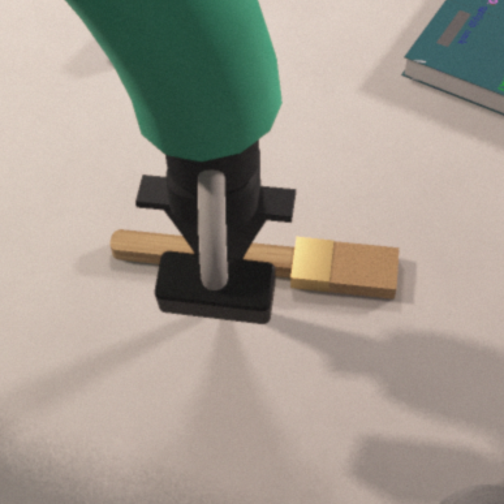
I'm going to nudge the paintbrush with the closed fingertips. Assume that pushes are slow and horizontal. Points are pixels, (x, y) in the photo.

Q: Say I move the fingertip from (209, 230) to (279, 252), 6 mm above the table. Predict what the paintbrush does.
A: It slides along with almost no turn.
